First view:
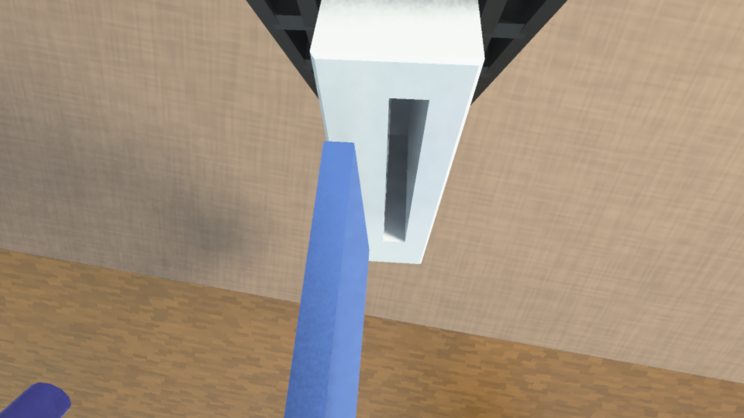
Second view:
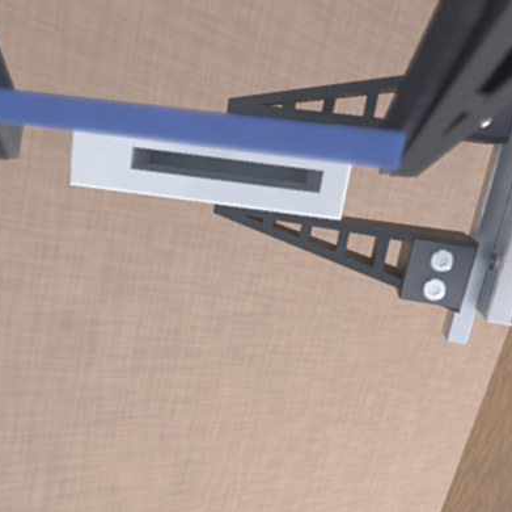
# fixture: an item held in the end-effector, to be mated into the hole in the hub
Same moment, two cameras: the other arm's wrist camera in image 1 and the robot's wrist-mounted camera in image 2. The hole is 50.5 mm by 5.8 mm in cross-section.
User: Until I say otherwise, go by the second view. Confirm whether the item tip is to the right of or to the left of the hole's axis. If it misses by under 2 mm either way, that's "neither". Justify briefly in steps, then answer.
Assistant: Leading end at (257, 141), hole at (225, 169)
Gap along the axis ≈ 9.2 mm
Pushed straight in, it lands at (256, 141)
Its miss has a component of 29.3 px to the right
Scale that way ≈ 3.86 px/mm
Offset = 29.3 / 3.86 = 7.6 mm
Answer: right
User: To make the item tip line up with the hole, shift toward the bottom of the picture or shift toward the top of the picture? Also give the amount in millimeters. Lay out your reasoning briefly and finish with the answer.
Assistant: Leading end at (257, 141), hole at (225, 169)
Gap along the axis ≈ 9.2 mm
Pushed straight in, it lands at (256, 141)
Its miss has a component of 28.5 px toward the top of the picture
Scale that way ≈ 4.06 px/mm
Offset = 28.5 / 4.06 = 7.0 mm
Answer: 7.0 mm down
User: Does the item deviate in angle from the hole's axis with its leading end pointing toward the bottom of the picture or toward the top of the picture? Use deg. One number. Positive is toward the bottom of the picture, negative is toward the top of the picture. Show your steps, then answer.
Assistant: Leading end at (257, 141)
50 mm back along its center line: (225, 135)
If it were straight, that would be at (265, 143)
The difference has a component of 8.1 px toward the top of the picture
At about 6.37 px/mm, that's 8.1 / 6.37 = 1.3 mm
Its tail end leans asin(1.3 / 50) = 1° that way, so its leading end points toward the bottom of the picture
Answer: 1
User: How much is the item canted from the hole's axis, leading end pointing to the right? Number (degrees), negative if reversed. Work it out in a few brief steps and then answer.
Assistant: Leading end at (257, 141)
50 mm back along its center line: (225, 135)
If it were straight, that would be at (265, 143)
The difference has a component of 40.3 px to the left
At about 6.01 px/mm, that's 40.3 / 6.01 = 6.7 mm
Its tail end leans asin(6.7 / 50) = 8° that way, so its leading end points to the right
Answer: 8
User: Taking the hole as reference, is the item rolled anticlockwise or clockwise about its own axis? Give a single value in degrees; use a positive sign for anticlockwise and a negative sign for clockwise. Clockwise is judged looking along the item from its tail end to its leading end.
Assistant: 0
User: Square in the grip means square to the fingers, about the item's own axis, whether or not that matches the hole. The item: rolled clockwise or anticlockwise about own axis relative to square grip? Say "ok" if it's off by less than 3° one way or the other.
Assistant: clockwise
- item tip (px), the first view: (354, 214)
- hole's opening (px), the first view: (399, 191)
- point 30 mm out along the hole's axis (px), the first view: (393, 347)
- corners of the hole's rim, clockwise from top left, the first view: (388, 98), (429, 99), (404, 242), (383, 240)
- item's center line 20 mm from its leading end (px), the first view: (342, 334)
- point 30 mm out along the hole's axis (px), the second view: (223, 176)
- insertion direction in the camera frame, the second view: [0.09, -0.34, 0.94]
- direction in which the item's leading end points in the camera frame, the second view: [0.22, -0.31, 0.93]
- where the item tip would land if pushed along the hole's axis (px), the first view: (359, 170)
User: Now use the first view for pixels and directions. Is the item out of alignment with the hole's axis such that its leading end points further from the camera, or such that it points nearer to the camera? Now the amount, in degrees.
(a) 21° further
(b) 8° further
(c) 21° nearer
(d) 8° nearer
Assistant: d
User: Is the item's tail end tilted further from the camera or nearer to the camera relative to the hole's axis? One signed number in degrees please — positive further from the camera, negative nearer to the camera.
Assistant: 8
